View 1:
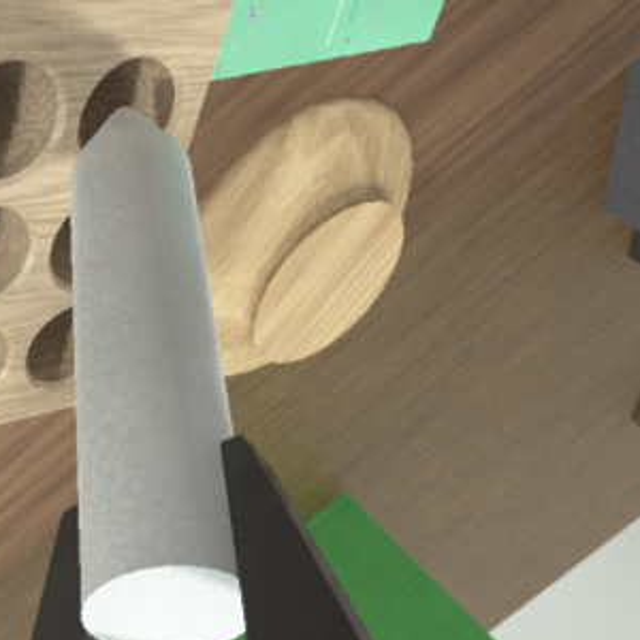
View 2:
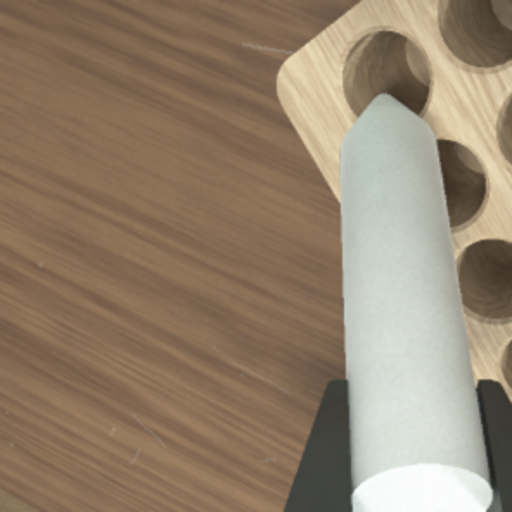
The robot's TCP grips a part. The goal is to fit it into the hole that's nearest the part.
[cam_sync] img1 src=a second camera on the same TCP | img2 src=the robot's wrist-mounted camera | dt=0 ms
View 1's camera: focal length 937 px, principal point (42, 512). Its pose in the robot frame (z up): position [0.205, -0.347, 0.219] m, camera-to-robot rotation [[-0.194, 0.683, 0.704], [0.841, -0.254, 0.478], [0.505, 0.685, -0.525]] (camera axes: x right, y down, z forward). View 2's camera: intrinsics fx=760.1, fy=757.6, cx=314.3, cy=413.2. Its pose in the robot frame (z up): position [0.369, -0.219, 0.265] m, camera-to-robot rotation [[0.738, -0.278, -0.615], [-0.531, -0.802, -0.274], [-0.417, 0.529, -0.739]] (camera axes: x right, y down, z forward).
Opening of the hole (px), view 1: (131, 118)
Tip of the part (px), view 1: (124, 120)
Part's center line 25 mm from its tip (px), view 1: (131, 193)
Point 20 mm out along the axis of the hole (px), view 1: (186, 164)
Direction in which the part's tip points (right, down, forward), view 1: [0.00, -0.81, 0.59]
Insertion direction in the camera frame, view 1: [-0.51, -0.69, 0.52]
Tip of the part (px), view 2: (383, 104)
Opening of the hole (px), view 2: (383, 83)
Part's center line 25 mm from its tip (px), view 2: (389, 163)
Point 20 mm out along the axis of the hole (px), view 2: (354, 100)
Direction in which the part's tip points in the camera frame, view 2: [0.00, -0.81, 0.59]
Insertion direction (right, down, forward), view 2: [0.42, -0.53, 0.74]
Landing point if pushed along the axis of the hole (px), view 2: (387, 101)
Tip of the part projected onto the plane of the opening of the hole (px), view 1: (116, 112)

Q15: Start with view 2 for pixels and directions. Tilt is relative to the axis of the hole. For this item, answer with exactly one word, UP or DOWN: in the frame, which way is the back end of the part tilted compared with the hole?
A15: DOWN

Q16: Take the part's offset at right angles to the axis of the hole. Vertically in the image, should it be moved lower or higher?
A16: Higher

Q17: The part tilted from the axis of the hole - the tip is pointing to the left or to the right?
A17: Left

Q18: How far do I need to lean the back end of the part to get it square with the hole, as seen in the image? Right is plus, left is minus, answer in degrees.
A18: -23.3°
